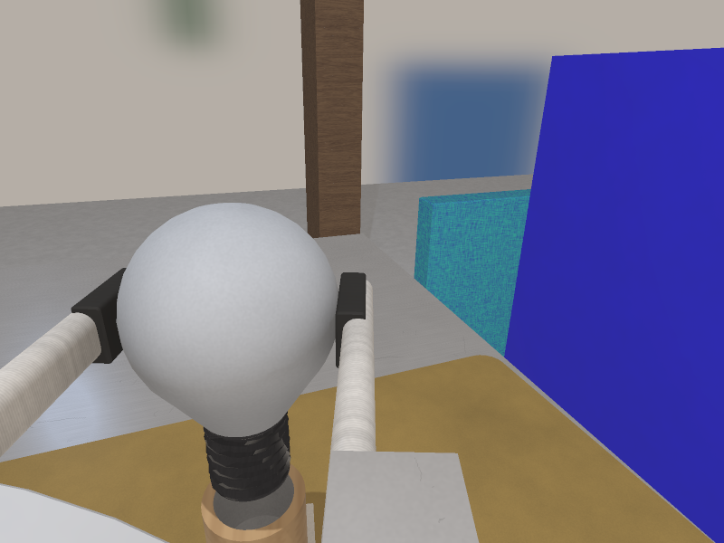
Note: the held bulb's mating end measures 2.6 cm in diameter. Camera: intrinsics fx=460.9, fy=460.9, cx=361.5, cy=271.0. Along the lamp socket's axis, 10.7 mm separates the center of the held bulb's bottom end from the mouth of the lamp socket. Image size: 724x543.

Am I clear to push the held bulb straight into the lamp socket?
Yes. It's lined up and straight, so slide it straight in.
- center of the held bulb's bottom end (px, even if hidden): (251,470)
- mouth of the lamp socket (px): (254,494)
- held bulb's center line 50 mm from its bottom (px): (238,338)
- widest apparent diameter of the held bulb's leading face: 76 px
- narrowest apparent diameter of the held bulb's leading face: 54 px
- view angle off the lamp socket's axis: 42°
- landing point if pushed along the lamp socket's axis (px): (253,494)
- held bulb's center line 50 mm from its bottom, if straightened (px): (238,338)
